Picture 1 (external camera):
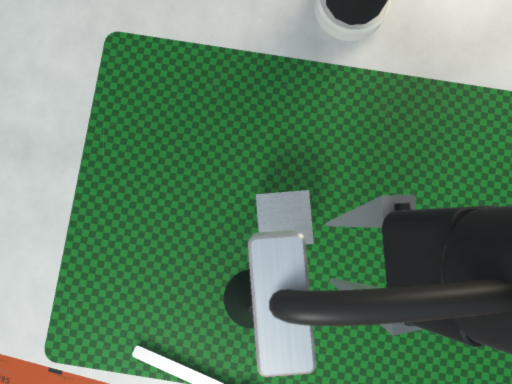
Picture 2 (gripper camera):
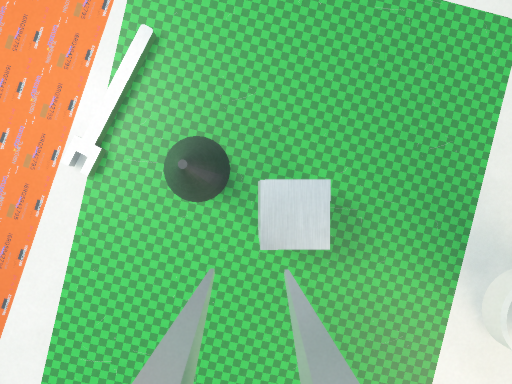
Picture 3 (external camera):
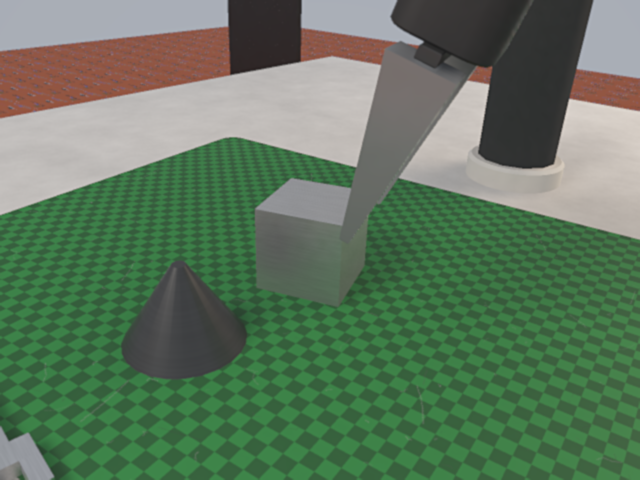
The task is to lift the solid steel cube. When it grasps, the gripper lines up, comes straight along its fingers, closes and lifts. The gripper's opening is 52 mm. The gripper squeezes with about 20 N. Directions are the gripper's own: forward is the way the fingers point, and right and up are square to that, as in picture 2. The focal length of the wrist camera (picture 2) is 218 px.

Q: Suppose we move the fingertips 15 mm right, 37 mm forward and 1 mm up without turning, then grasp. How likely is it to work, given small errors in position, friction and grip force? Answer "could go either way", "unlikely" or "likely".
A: unlikely

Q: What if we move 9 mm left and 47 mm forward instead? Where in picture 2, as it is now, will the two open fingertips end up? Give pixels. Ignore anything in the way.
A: [213, 236] and [268, 237]

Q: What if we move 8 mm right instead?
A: [225, 270] and [294, 271]

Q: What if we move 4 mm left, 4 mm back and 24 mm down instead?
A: [210, 299] and [278, 300]

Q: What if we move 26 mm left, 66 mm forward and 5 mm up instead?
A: [199, 221] and [250, 222]

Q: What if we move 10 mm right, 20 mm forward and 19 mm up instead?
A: [230, 234] and [294, 235]

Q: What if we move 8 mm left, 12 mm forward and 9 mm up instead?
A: [206, 250] and [272, 251]

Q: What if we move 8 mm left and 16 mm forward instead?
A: [208, 257] and [272, 258]

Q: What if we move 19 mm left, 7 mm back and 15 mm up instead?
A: [184, 260] and [260, 261]
